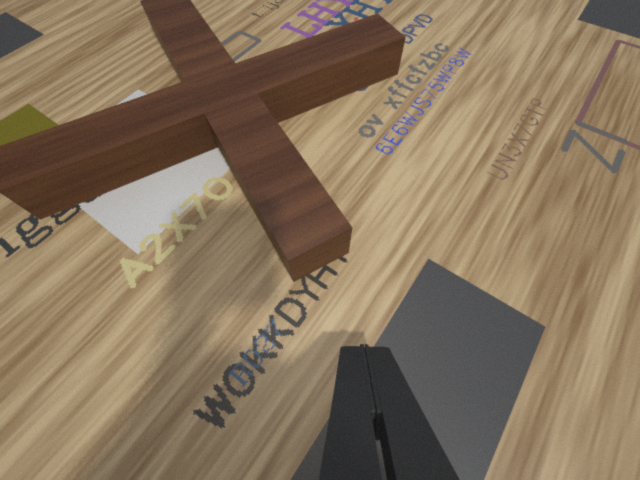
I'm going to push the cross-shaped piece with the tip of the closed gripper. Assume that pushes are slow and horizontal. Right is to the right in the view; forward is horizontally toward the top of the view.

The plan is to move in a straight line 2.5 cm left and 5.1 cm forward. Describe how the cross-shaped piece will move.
It slides along with almost no turn.

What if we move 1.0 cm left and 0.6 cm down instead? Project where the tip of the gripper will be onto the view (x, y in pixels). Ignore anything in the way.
(328, 359)

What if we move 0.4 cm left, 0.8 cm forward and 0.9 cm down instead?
(345, 331)

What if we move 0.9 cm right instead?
(396, 356)
